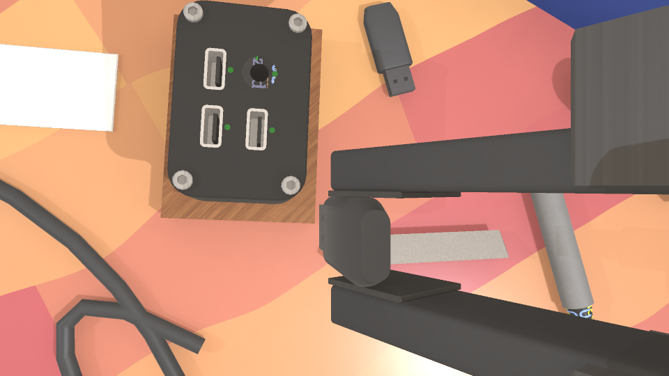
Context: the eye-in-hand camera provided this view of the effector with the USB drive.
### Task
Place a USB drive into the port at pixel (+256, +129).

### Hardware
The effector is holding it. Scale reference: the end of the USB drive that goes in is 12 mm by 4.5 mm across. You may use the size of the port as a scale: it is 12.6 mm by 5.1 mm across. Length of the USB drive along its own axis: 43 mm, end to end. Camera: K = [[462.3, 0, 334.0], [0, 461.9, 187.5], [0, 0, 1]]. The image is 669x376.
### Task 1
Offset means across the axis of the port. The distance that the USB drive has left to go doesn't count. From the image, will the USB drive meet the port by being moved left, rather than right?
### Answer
Yes
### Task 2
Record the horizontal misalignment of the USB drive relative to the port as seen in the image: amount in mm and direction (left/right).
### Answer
19.3 mm right
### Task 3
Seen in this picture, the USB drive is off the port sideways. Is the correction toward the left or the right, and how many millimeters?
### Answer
Toward the left, 19.3 mm
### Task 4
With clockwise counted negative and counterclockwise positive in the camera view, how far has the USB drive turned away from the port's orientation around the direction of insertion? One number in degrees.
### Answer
+3°
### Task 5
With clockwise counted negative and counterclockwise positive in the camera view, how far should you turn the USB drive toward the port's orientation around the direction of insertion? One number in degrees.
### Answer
-3°
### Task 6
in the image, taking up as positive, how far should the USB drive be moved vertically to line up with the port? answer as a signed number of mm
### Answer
+33.6 mm
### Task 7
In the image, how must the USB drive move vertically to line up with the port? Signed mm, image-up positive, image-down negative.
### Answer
+33.6 mm
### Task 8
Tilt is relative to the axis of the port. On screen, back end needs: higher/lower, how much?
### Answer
Higher, 4°
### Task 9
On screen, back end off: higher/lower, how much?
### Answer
Lower, 4°
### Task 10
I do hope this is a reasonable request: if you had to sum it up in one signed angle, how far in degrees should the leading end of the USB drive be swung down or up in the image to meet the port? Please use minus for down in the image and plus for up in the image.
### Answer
-4°
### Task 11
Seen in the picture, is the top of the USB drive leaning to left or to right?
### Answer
right
